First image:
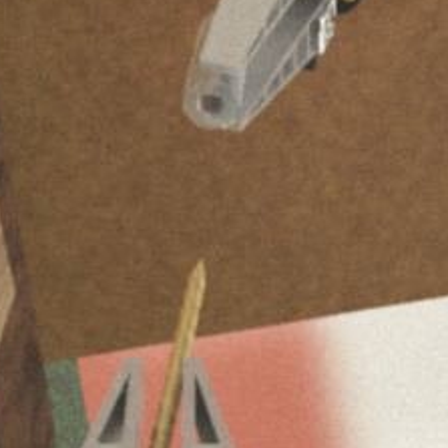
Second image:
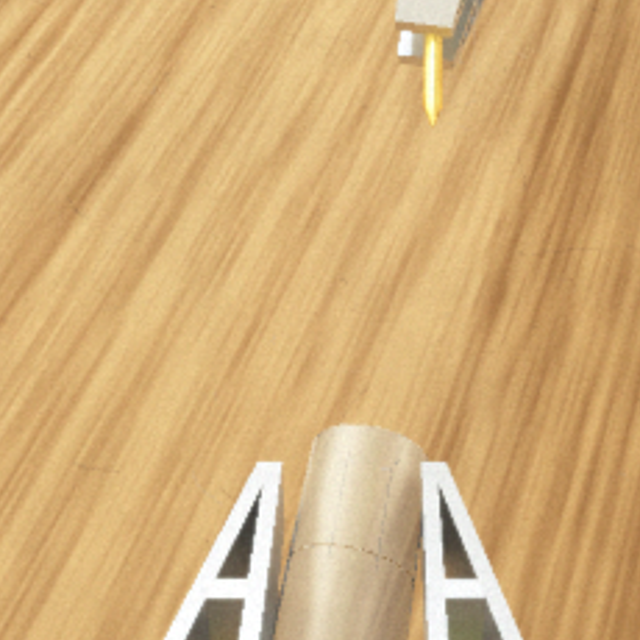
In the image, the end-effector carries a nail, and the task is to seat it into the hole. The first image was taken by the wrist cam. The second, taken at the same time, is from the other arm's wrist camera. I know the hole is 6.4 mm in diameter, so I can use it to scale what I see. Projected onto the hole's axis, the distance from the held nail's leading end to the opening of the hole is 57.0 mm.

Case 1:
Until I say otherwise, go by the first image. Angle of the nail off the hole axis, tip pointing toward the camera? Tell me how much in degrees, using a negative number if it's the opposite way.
7

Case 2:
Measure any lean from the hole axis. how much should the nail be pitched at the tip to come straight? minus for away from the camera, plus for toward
-7°

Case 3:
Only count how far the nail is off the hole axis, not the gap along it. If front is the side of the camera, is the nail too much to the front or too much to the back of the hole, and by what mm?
Too much to the front, 2.0 mm.

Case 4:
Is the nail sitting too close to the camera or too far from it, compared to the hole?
Too close

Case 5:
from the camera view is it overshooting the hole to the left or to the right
to the right

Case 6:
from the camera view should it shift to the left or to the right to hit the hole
to the left

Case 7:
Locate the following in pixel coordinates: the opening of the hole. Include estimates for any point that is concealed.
(210, 105)

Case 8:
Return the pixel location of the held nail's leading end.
(201, 259)

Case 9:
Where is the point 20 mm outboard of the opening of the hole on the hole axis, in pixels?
(201, 151)

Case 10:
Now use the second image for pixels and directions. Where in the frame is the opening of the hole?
(371, 453)

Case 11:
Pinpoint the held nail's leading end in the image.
(432, 126)

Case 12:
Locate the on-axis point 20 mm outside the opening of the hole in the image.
(393, 324)

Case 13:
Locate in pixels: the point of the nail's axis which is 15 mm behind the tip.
(433, 70)

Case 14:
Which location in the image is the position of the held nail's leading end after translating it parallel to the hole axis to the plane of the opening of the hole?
(380, 438)

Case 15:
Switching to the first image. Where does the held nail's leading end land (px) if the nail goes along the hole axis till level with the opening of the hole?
(227, 102)
